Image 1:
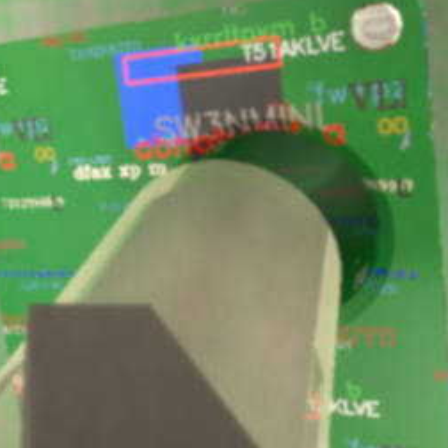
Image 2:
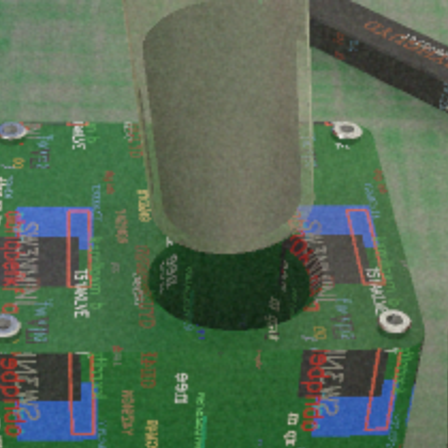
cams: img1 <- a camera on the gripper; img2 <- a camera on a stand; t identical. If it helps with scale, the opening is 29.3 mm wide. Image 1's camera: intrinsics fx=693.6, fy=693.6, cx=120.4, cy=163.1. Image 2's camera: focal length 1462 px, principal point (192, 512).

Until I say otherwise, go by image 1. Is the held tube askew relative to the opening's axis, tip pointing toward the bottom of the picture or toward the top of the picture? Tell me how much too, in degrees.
6.7 deg up
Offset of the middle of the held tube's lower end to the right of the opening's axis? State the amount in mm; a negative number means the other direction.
-3.3
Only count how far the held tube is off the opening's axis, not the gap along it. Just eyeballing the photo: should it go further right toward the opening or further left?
It should go further right.
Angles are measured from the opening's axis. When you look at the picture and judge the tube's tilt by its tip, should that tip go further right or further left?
The tip should go further right.
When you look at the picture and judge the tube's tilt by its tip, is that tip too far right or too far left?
The tip is too far left.
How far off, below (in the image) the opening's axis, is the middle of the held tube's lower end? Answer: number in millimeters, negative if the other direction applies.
+0.5
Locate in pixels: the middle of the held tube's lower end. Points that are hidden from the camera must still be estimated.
(225, 261)
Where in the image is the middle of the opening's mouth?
(269, 232)
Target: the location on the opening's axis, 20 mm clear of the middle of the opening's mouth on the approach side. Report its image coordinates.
(234, 285)
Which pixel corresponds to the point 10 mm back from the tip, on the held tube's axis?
(210, 300)
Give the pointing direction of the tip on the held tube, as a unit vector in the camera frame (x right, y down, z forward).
[0.32, -0.34, 0.89]
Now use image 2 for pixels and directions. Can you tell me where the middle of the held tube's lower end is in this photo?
(232, 204)
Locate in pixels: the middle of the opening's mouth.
(229, 271)
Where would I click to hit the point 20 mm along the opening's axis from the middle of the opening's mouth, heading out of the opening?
(236, 174)
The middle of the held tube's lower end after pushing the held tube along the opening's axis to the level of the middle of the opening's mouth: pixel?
(228, 259)
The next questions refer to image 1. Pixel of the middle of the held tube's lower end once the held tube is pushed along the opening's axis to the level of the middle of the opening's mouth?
(247, 233)
